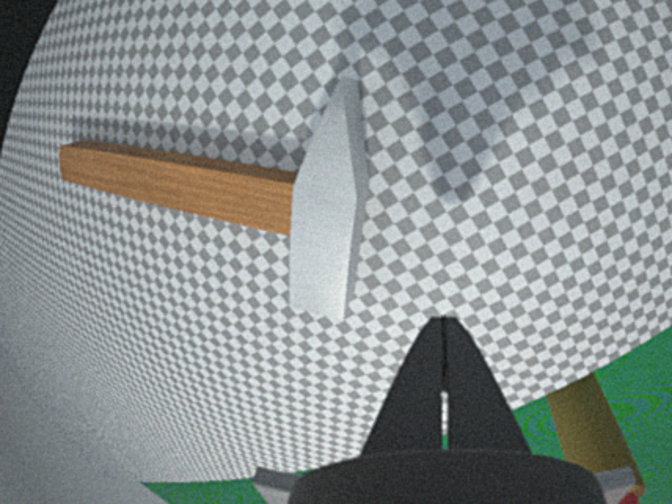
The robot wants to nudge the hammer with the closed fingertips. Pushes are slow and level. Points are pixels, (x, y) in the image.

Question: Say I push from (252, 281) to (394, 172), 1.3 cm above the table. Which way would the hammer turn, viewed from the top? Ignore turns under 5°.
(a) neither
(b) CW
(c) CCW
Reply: c
